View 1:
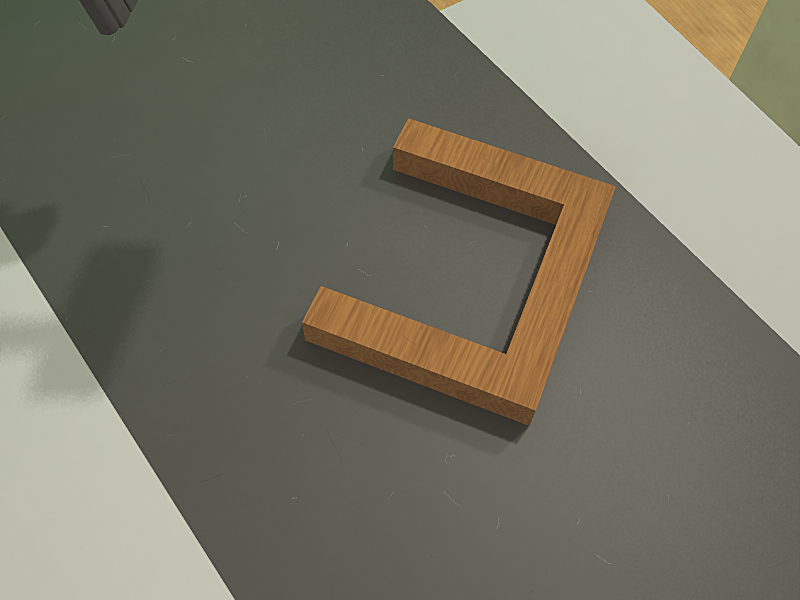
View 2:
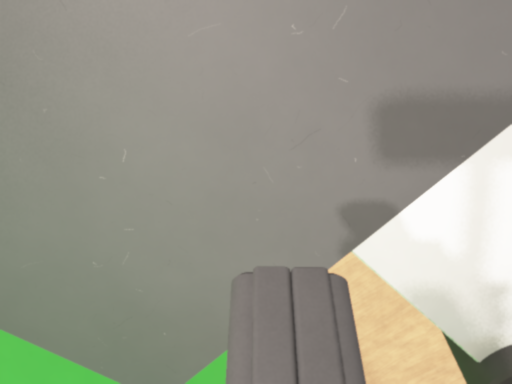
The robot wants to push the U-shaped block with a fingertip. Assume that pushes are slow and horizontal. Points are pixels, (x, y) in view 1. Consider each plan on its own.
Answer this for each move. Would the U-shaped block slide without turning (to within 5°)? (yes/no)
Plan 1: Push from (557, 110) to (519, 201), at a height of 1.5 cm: yes
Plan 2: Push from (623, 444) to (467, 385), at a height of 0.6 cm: no
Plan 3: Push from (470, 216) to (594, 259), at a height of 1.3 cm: no
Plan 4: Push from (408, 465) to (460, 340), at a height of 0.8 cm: yes
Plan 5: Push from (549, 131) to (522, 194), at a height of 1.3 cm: yes
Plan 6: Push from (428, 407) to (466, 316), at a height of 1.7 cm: yes
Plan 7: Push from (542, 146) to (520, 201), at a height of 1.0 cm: yes
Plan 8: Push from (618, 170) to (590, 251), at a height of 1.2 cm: no
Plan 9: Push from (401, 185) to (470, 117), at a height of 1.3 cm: no
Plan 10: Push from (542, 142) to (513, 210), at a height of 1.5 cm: yes
